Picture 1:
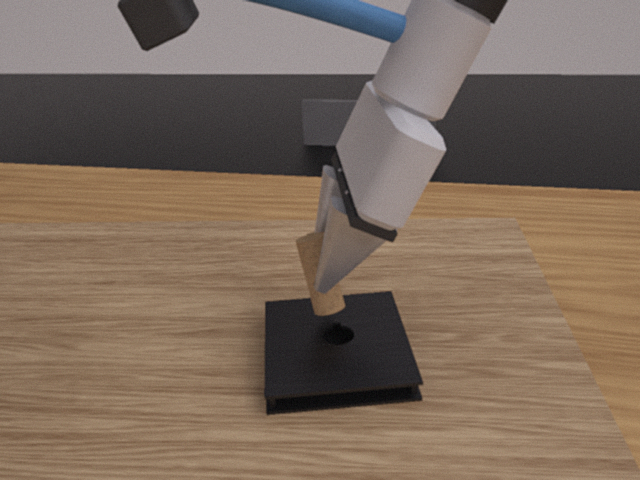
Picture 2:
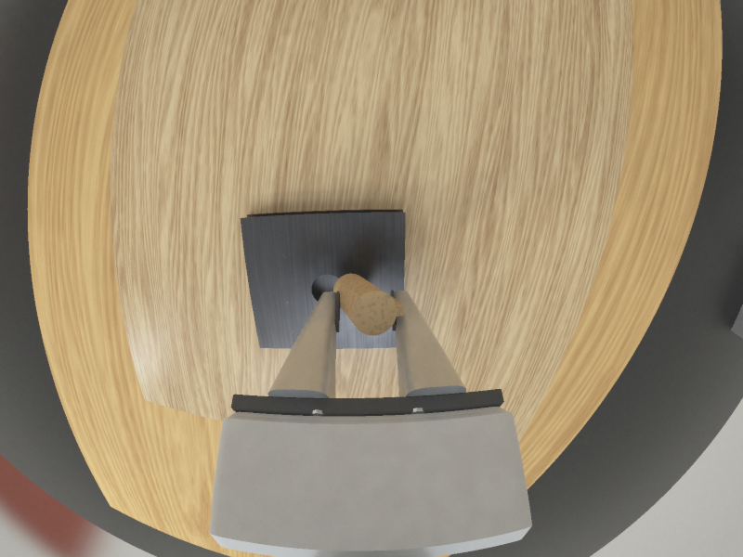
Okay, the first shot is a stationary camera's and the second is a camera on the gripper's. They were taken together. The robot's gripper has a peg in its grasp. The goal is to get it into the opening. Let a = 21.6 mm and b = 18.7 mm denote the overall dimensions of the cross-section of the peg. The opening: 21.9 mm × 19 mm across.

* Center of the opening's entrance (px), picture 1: (338, 334)
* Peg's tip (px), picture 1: (329, 308)
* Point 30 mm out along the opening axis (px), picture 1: (336, 291)
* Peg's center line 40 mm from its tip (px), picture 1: (313, 245)
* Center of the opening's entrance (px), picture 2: (327, 290)
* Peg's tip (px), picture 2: (350, 290)
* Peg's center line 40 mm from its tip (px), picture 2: (371, 310)
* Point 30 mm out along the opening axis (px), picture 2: (321, 314)
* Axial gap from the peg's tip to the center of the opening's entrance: 9.8 mm
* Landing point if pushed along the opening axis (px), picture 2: (351, 284)
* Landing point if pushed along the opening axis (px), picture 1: (330, 322)

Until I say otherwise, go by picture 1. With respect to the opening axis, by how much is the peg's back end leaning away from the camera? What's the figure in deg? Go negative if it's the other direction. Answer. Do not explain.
14.1

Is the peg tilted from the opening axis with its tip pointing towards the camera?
Yes

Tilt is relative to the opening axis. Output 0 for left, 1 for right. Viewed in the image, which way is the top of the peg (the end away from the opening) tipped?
0

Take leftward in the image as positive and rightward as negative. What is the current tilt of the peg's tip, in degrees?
-11.5°

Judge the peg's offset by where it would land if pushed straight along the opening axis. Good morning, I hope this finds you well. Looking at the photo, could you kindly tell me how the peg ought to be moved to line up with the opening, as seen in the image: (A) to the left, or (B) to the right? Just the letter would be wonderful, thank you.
B

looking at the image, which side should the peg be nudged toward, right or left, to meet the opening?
right

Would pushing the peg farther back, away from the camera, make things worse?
Yes

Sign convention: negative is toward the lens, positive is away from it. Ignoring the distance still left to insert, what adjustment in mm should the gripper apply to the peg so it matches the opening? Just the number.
-13.1
